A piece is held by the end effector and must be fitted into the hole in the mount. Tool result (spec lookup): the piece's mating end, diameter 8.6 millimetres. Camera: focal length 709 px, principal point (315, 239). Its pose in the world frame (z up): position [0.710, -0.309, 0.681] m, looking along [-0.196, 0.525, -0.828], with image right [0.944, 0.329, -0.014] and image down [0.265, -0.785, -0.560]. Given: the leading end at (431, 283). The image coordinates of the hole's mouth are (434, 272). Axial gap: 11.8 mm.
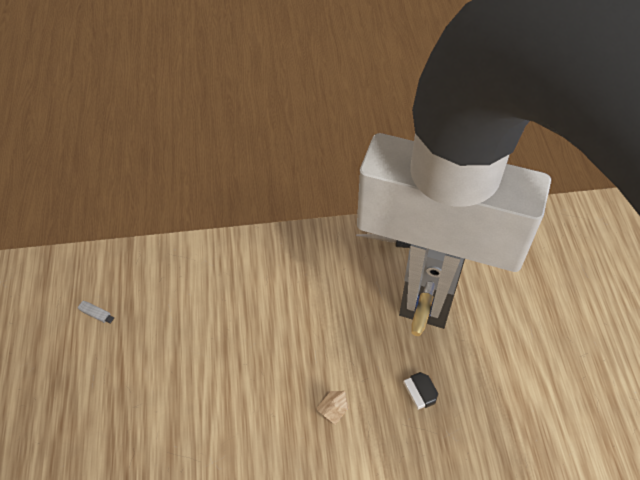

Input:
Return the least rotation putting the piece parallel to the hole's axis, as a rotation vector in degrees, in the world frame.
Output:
[0, 0, 0]
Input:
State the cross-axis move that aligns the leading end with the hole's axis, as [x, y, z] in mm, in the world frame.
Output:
[0.1, 0.0, -0.1]
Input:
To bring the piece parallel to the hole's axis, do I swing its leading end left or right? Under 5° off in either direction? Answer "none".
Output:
none
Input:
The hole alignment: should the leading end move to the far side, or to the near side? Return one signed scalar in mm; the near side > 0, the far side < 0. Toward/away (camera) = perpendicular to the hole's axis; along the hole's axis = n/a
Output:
-0.1
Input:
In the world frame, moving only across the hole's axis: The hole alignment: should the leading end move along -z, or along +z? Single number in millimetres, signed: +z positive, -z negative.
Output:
-0.1
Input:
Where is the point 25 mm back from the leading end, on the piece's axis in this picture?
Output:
(423, 307)
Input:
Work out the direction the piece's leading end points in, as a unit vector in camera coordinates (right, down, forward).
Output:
[0.33, -0.78, 0.52]
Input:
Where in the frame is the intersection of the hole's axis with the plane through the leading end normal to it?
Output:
(431, 283)
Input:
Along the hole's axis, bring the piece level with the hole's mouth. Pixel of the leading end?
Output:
(434, 272)
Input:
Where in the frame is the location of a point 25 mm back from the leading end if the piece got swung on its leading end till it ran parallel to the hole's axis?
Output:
(423, 307)
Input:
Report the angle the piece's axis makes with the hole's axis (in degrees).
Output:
0.1
